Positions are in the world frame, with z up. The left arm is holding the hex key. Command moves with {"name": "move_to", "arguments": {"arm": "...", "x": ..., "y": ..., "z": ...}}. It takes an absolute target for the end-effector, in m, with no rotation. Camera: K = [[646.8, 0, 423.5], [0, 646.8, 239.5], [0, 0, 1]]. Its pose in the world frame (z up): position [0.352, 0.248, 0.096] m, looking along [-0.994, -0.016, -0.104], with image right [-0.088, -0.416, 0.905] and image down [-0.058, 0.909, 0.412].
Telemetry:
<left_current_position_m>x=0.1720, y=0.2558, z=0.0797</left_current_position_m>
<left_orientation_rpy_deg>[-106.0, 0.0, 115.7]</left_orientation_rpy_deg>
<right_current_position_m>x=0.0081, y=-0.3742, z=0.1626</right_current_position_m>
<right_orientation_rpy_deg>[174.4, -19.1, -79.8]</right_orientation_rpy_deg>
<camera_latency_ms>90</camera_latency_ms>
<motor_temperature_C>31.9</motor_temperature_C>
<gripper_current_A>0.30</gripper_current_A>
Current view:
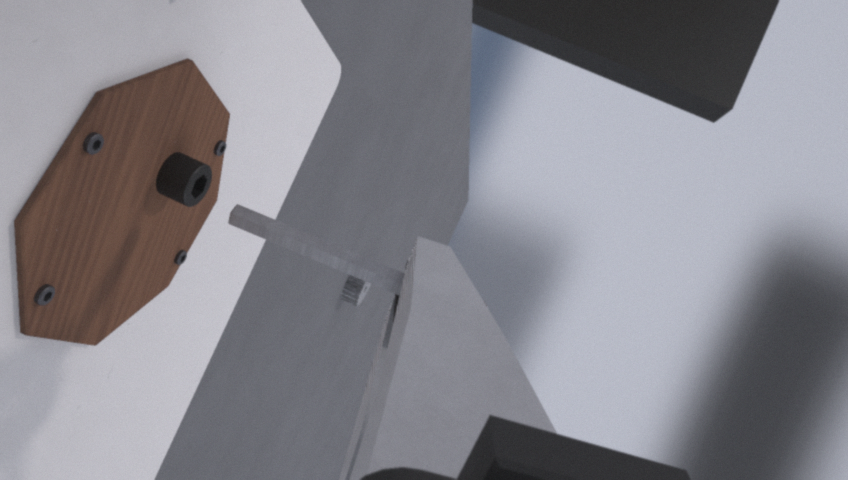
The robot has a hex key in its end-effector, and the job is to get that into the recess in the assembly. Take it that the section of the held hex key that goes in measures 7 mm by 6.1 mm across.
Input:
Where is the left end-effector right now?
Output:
x=0.1720, y=0.2558, z=0.0797

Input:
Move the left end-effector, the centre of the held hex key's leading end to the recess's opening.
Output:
{"name": "move_to", "arguments": {"arm": "left", "x": 0.1703, "y": 0.2529, "z": 0.0662}}

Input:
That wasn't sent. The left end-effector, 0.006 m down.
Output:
{"name": "move_to", "arguments": {"arm": "left", "x": 0.1720, "y": 0.2558, "z": 0.0737}}
